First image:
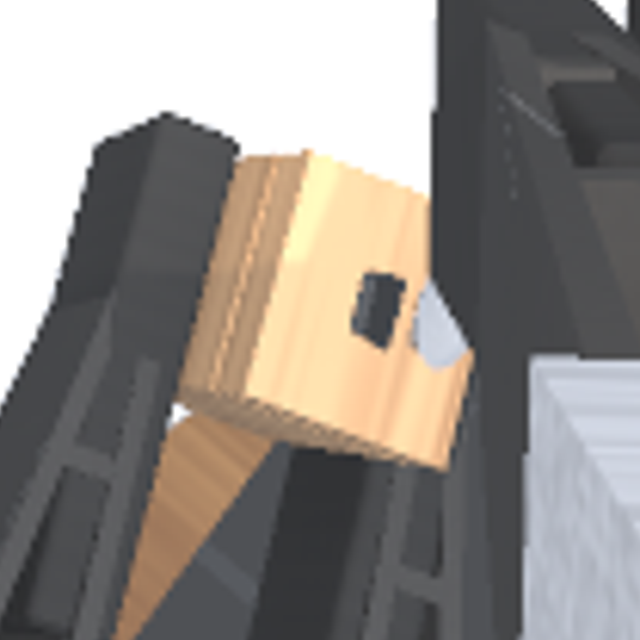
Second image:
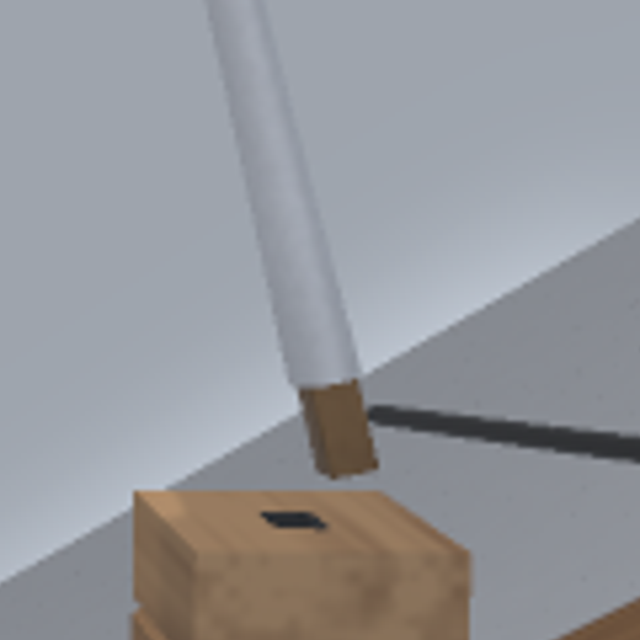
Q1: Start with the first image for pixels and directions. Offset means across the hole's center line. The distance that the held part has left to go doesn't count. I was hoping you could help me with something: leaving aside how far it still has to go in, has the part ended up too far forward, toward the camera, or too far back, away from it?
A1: back
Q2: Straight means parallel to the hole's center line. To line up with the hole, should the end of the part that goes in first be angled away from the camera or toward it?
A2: toward
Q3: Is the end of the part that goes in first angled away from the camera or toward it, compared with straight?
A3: away
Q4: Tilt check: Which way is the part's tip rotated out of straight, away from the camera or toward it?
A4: The tip is rotated 11° away from the camera.
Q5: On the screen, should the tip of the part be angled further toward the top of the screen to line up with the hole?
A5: Yes
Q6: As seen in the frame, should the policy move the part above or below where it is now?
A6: Above
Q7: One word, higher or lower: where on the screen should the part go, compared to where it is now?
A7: higher
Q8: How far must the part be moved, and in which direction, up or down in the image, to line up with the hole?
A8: 1 mm up
